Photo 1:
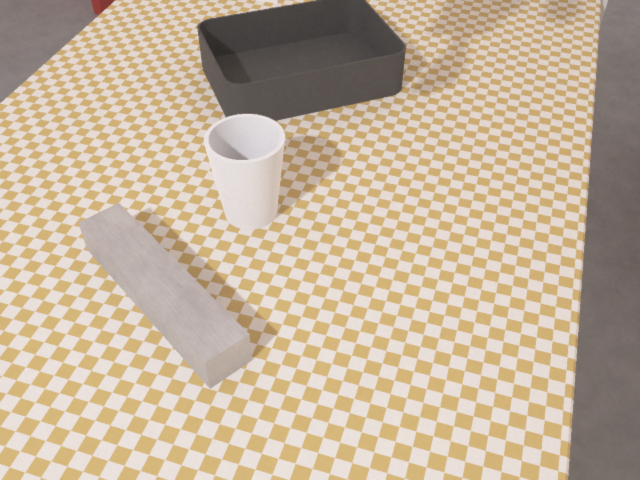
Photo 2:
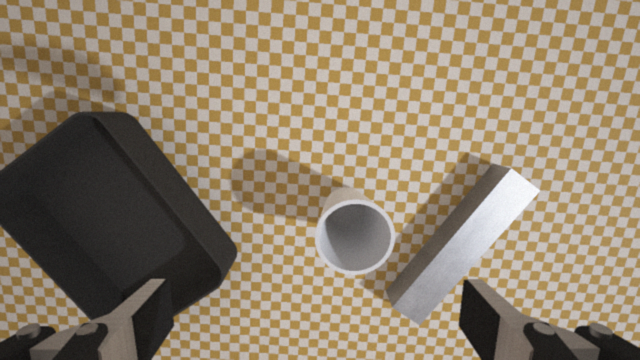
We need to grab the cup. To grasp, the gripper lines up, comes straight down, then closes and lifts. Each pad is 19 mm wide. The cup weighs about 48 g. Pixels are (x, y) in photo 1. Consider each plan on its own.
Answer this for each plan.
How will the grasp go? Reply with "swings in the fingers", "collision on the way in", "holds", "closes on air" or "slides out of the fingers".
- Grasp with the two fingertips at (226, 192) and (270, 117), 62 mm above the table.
holds
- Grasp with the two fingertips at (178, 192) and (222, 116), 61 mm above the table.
slides out of the fingers
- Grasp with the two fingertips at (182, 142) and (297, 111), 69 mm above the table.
slides out of the fingers
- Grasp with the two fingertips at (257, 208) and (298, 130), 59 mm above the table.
slides out of the fingers
